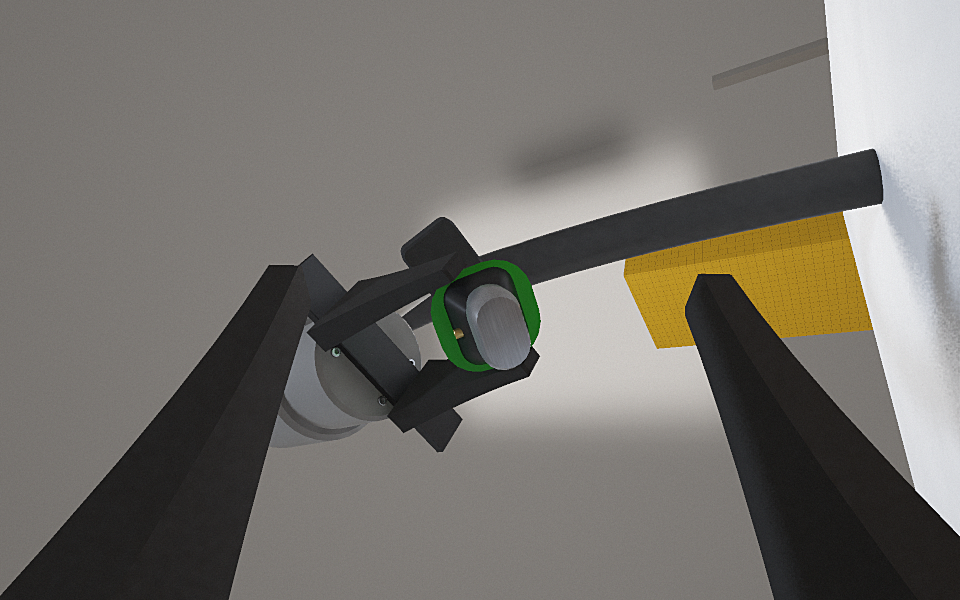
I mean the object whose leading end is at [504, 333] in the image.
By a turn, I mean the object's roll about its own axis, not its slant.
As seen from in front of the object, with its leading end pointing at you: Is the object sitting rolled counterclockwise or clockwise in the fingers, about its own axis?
clockwise
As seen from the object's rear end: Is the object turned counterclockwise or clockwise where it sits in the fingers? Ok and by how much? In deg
19 degrees counterclockwise
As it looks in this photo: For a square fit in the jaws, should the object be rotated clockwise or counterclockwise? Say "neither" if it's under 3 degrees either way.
counterclockwise
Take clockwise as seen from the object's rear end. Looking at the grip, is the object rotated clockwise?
no
